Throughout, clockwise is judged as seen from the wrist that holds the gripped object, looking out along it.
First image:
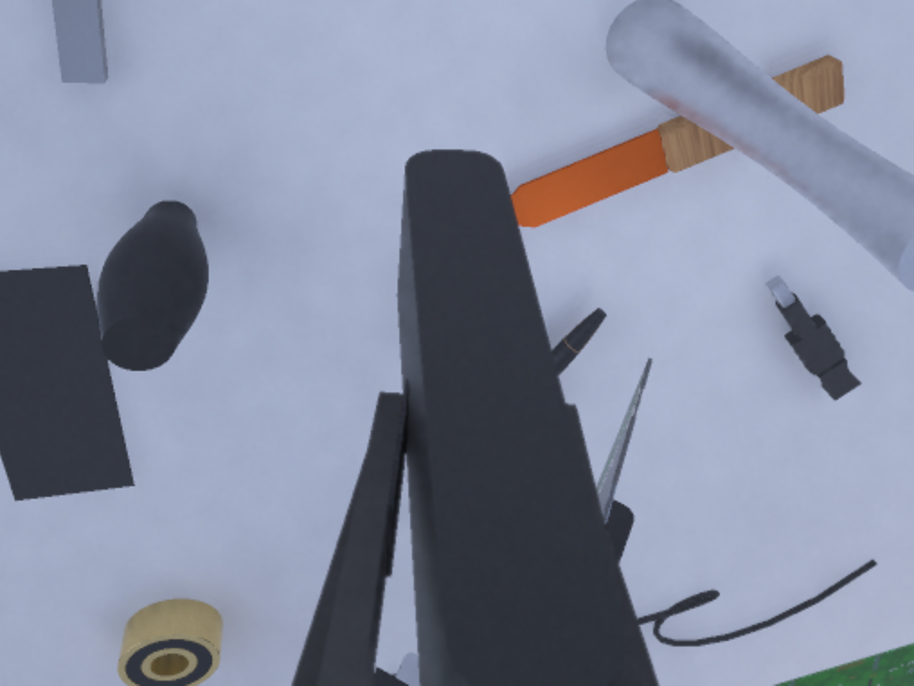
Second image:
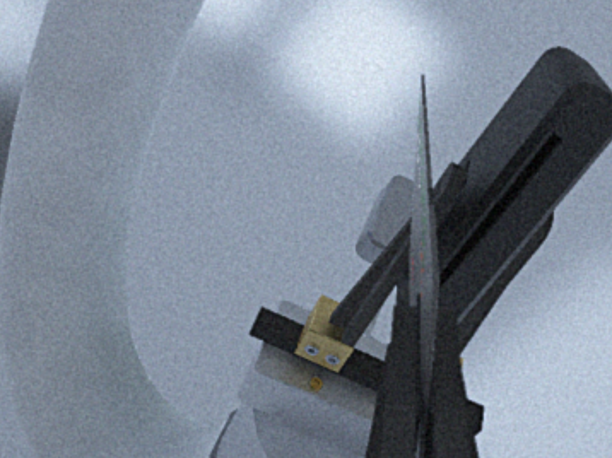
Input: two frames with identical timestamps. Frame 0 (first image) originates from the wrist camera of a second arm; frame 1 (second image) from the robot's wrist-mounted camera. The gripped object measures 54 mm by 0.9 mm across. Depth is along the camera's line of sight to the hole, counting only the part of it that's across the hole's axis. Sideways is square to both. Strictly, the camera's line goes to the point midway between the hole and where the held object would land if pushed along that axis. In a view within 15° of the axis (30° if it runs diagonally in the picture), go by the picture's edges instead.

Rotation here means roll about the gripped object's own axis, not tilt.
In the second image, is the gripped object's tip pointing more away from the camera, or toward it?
away
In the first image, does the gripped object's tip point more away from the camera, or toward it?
toward
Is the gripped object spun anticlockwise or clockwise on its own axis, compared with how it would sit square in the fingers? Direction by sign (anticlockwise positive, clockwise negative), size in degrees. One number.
0
